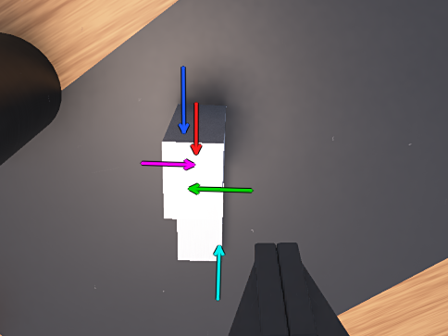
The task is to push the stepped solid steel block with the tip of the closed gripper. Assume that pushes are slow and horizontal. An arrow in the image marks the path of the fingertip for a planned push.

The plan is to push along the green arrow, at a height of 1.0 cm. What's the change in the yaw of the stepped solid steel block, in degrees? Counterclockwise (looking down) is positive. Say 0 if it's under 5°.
-32
